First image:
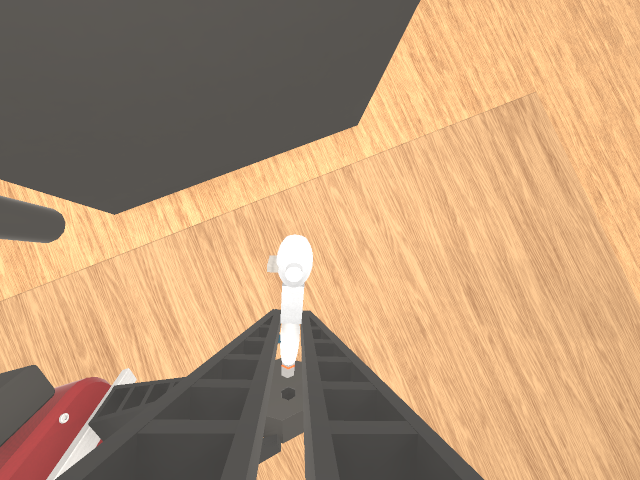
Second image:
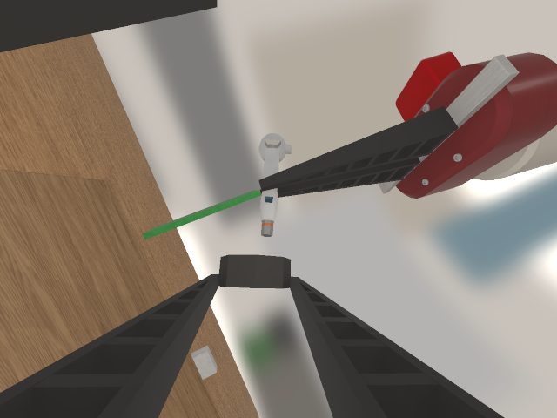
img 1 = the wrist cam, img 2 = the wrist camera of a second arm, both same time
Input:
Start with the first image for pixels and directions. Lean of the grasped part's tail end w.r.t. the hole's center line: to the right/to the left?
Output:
Right

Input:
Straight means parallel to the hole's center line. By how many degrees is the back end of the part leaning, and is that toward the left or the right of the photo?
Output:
4°, toward the right.

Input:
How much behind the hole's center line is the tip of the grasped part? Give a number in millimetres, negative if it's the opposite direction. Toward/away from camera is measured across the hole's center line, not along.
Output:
-0.1

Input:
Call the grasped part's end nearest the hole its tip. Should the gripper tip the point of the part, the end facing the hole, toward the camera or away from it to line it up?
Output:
Toward the camera

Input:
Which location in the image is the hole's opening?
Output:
(288, 393)

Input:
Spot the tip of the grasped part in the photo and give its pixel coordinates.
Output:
(287, 372)

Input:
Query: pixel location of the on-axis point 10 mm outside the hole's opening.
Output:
(287, 378)

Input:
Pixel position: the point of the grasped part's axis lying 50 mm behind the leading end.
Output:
(293, 287)

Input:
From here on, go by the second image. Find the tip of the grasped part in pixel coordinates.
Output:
(266, 235)

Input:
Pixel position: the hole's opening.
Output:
(265, 258)

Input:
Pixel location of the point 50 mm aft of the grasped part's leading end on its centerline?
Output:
(271, 164)

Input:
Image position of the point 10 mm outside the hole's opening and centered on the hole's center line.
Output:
(266, 242)

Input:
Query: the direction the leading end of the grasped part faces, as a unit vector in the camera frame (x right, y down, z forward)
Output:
[-0.05, 0.94, -0.35]

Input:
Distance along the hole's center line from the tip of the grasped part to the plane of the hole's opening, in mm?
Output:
14.1 mm

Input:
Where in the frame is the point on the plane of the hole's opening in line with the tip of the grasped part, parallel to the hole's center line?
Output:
(265, 258)

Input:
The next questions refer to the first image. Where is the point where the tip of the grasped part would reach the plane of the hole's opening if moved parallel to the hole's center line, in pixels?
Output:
(288, 393)
